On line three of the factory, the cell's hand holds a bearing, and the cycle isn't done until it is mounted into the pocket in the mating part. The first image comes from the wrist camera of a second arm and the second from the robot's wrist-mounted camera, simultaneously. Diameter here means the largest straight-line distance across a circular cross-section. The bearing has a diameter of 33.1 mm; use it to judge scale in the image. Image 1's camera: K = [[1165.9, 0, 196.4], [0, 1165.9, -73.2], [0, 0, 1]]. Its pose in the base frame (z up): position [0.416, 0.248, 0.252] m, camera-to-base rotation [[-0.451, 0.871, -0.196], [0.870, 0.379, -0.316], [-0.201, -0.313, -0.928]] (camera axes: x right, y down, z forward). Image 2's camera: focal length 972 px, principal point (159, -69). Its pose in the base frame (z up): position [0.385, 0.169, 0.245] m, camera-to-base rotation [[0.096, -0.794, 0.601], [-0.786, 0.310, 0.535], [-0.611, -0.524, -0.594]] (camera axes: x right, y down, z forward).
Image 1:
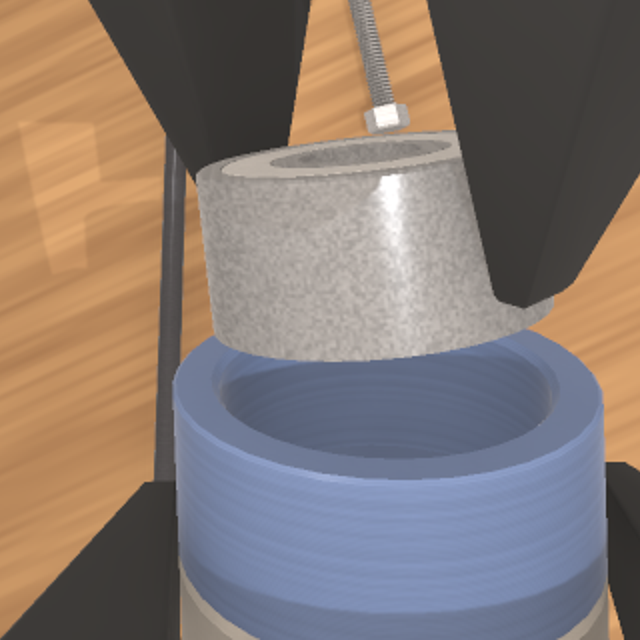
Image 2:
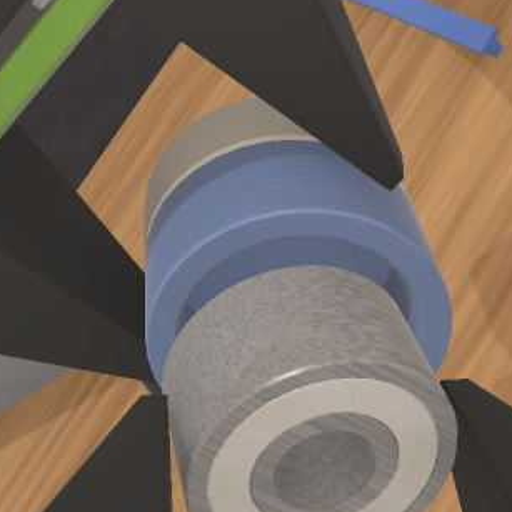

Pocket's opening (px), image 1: (381, 375)
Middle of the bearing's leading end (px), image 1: (380, 310)
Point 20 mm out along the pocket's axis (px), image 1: (375, 181)
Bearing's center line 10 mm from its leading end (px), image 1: (367, 208)
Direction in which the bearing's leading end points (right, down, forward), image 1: [0.12, 0.99, -0.09]
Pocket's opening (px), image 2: (299, 337)
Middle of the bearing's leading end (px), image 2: (286, 367)
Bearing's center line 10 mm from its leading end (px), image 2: (310, 431)
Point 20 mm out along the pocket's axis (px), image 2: (324, 462)
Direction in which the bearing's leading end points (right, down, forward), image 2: [-0.17, -0.37, 0.91]
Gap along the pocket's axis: 8.3 mm
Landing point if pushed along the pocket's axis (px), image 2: (278, 320)
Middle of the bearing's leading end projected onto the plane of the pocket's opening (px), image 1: (383, 393)

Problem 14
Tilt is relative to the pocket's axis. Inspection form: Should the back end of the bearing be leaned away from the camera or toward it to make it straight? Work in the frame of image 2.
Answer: The back end should be leaned 2.3° toward the camera.

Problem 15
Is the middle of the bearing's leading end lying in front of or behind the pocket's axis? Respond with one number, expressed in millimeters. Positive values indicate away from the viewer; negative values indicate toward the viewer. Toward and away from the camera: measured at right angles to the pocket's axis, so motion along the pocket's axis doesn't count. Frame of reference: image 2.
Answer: -3.5

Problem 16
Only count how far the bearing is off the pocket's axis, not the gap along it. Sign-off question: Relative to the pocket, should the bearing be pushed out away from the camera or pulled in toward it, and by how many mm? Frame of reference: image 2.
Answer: Out away from the camera, 3.5 mm

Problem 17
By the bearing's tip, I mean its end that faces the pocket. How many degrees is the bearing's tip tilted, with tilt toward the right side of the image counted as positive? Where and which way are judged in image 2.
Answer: -8.4°

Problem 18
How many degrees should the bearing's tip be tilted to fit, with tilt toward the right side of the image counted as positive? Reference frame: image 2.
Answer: 8.4°

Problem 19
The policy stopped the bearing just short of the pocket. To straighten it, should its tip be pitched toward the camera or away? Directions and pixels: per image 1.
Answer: Its tip should be pitched away from the camera.
